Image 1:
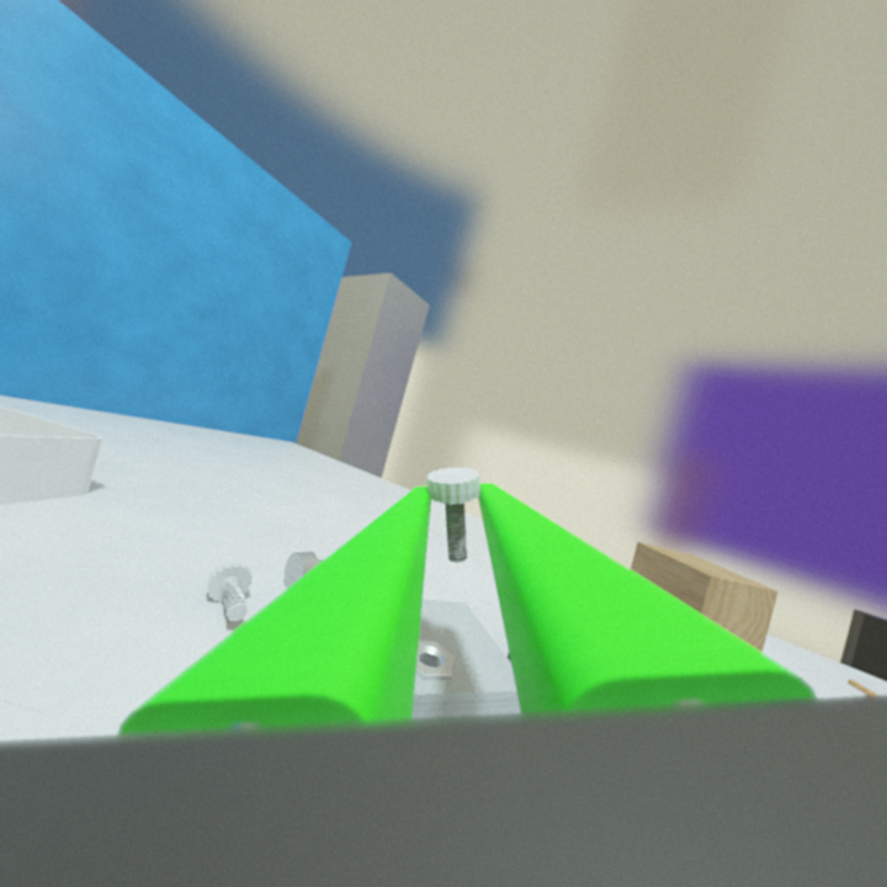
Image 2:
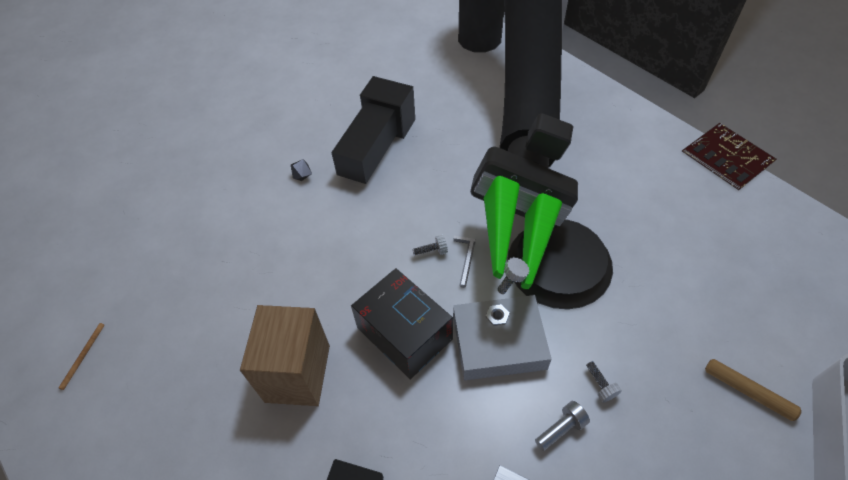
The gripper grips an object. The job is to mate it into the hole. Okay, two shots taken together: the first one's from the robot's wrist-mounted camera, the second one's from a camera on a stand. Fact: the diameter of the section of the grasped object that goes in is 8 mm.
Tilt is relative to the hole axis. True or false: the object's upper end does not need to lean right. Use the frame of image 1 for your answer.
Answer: false
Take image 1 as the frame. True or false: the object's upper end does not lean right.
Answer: true
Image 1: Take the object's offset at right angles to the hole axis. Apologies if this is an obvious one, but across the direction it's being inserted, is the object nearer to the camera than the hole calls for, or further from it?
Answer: nearer
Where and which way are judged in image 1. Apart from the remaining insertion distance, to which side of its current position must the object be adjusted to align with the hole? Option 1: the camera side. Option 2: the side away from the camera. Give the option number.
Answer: 2
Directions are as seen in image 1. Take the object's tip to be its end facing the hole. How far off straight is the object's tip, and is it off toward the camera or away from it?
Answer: 14°, away from the camera
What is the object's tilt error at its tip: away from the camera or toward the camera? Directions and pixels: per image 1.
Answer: The tip is off by 14° away from the camera.
